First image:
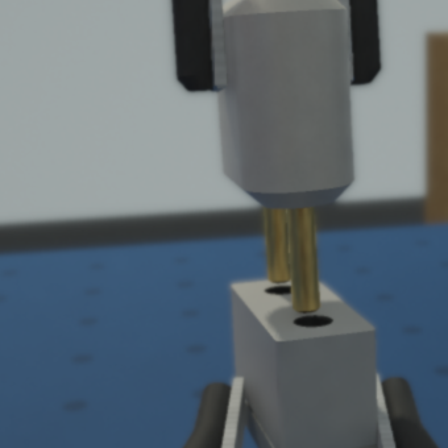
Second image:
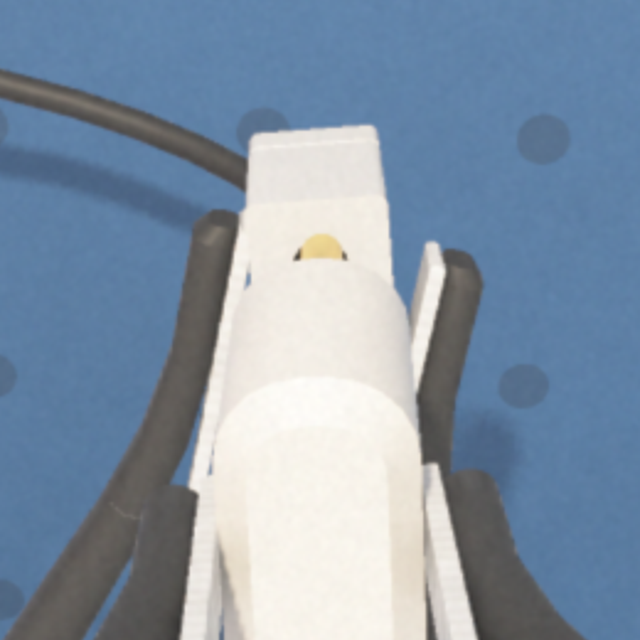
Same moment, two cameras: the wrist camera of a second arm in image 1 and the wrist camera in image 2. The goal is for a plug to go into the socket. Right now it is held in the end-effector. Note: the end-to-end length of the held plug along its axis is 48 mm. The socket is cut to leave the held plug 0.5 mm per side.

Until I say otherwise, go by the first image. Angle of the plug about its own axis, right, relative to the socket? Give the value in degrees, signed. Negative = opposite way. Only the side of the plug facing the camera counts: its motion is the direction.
-1.9
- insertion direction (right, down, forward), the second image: [-0.02, -0.32, 0.95]
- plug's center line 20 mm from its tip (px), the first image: (284, 173)
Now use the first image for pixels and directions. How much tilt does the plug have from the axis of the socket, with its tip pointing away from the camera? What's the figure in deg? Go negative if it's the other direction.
-0.2
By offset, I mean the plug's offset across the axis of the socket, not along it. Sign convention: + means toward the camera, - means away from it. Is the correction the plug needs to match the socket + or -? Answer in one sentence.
The correction is +.
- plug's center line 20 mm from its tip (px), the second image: (323, 418)
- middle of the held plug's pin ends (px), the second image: (325, 331)
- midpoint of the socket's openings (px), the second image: (327, 345)
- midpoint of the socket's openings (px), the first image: (296, 304)
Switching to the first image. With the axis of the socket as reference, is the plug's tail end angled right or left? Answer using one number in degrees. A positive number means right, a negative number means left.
-1.5
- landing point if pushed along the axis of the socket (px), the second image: (325, 327)
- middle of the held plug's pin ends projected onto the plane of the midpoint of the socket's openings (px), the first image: (292, 301)
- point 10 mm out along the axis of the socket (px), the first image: (294, 244)
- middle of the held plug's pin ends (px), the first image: (292, 294)
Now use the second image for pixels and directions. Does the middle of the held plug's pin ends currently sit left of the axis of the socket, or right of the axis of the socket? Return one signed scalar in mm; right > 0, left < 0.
-0.1
